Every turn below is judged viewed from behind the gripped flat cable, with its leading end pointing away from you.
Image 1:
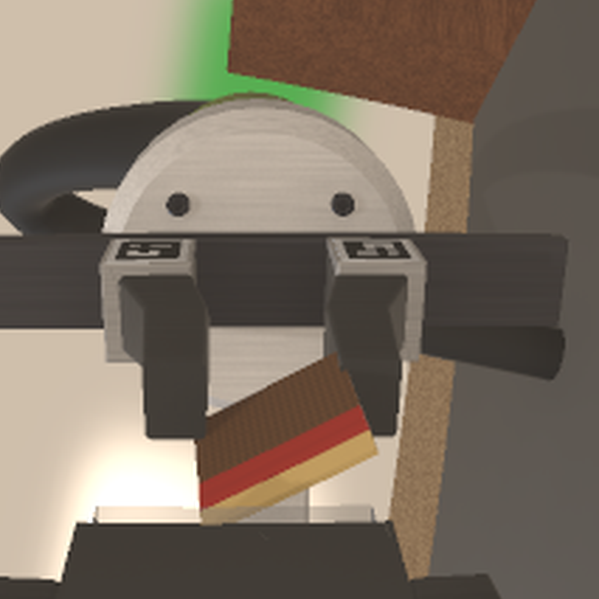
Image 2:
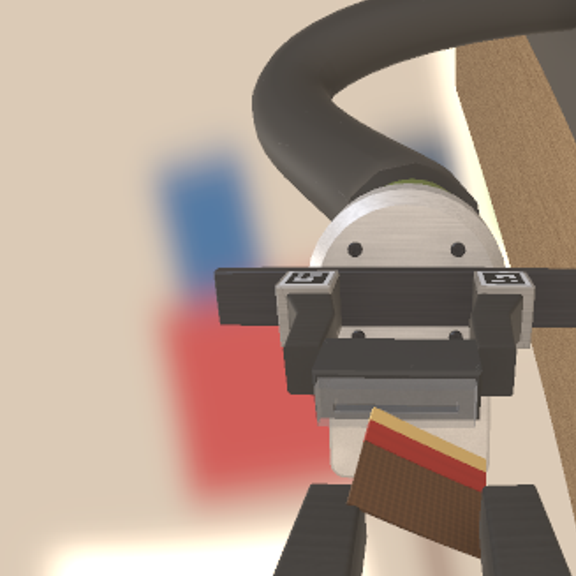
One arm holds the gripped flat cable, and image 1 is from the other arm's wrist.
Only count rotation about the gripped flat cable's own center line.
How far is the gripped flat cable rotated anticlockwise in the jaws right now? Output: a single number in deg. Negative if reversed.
-28
